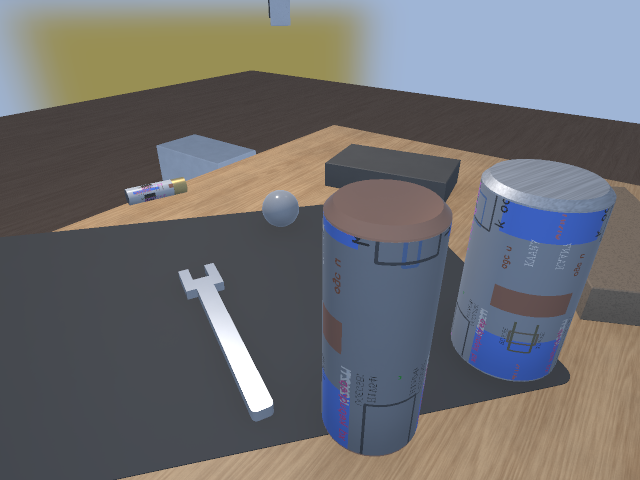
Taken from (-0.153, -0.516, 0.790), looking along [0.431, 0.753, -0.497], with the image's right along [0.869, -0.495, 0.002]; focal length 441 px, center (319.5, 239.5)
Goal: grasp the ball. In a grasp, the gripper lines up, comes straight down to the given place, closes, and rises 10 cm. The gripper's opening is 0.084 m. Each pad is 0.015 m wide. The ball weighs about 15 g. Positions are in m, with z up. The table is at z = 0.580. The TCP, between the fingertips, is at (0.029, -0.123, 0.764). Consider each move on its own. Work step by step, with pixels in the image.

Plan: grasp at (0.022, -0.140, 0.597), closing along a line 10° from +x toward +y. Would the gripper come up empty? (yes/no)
Open fingertips: (251, 213) and (318, 191)
Their height above the table: 0.017 m
Way in: clear.
The fingers overlap it by 0.019 m from their tips.
Width at the pads: 0.034 m
Once gripped, the pads press on it about 20° from head-on.
Weight: about 15 g
Center of mass: (280, 208), 0.010 m horizontally from the middle of where it's gripped
The pads can hold that.
Answer: no

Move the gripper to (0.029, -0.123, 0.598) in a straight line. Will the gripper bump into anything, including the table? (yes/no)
Path of the gripper's tip: (278, 21) to (285, 194)
Height above the table: 0.184 m to 0.018 m
After 0.151 m, a finger hits the ball at (281, 197).
Answer: yes
